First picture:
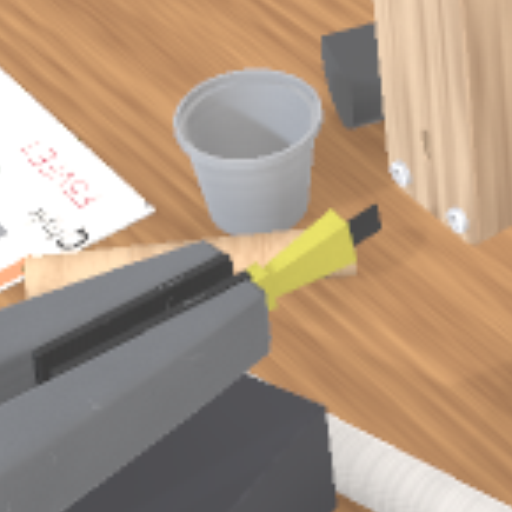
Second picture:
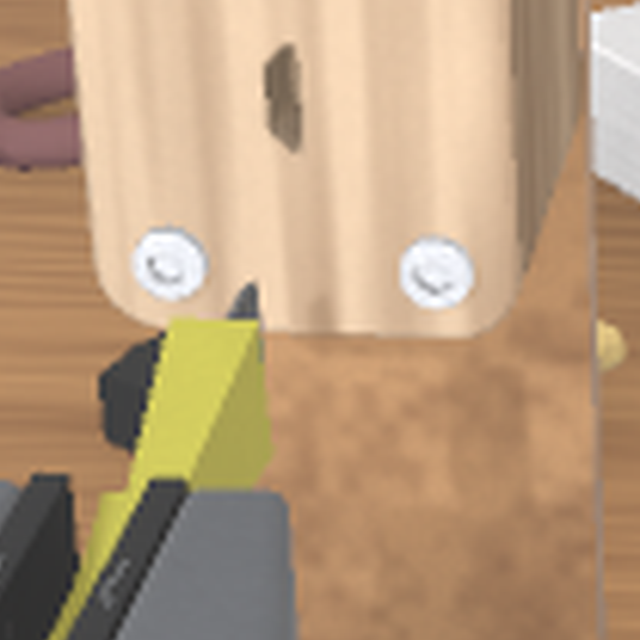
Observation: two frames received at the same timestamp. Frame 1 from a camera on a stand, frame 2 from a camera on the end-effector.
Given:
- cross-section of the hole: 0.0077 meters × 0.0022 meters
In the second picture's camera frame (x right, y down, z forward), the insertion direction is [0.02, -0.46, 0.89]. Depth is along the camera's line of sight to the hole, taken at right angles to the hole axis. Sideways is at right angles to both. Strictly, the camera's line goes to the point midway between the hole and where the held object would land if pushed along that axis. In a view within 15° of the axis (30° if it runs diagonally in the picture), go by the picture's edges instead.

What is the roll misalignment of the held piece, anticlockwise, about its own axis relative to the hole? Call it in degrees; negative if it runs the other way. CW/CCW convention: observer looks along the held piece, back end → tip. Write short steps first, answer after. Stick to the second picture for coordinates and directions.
Across its tip, its midline runs from (239, 321) to (261, 322)
Matched to the hole, that would run from (239, 321) to (261, 322)
So it's rolled about 0°
Final answer: 0
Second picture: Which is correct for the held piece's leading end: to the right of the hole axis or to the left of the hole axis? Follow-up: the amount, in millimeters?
4.9 mm right
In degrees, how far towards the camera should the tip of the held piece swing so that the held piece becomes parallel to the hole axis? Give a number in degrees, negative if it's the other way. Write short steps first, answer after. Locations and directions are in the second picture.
Tip at (250, 321)
10 mm back along its center line: (214, 406)
If it were straight, that would be at (216, 389)
The difference has a component of 16.5 px further from the camera
At about 14.04 px/mm, that's 16.5 / 14.04 = 1.2 mm
Its back end leans asin(1.2 / 10) = 7° that way, so its tip points nearer to the camera
Final answer: -7
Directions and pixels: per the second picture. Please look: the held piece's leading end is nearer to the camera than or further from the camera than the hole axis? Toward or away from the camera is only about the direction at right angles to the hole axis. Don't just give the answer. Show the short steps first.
The second picture: tip at (250, 321), hole at (282, 100)
The first picture: tip at (377, 214), hole at (425, 144)
Let g be the gap along the axis, d the offset away from the second picture's camera, and s the offset to the right in the second picture
s ≈ 4.9 mm
In the second picture it looks 13.5 mm out along the axis: 0.42 g + 0.91 d - 0.02 s = 13.5
In the first picture it looks 14.2 mm out along the axis: 0.9 g + 0.42 d - 0.13 s = 14.2
Solving: g = 12.1 mm, d = 9.3 mm
Final answer: Further
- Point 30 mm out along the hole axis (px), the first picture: (296, 212)
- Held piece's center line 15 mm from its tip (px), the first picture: (313, 254)
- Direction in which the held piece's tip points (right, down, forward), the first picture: [0.82, -0.45, 0.36]
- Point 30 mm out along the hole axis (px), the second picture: (177, 285)
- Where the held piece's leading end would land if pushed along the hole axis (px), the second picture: (288, 247)
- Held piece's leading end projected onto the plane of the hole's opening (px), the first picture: (428, 187)
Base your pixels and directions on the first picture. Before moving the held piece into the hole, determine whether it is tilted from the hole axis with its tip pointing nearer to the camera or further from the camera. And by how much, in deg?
6° nearer
